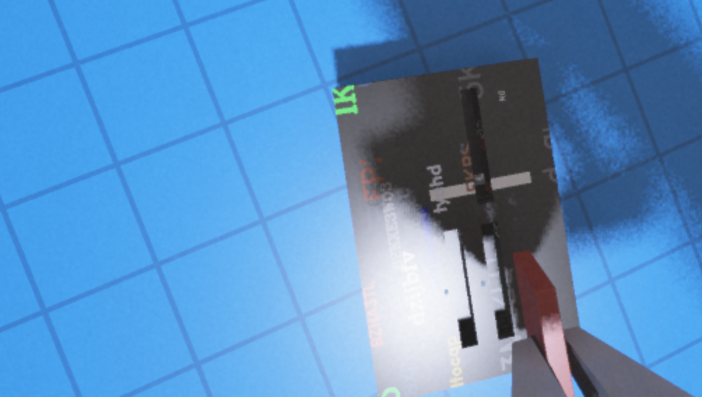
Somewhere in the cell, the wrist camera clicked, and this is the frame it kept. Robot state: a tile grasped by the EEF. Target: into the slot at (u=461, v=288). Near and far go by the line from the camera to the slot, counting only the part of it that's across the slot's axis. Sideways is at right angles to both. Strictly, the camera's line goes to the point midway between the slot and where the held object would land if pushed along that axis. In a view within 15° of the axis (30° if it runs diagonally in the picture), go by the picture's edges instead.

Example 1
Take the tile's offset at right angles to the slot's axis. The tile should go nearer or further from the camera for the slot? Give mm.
Nearer, 14.3 mm.
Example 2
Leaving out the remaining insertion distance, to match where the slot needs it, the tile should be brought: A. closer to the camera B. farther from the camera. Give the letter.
A
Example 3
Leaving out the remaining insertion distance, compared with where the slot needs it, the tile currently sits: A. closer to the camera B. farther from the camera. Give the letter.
B
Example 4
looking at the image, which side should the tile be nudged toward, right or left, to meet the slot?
left
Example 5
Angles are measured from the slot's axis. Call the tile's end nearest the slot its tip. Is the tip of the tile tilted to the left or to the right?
The tip is tilted to the right.
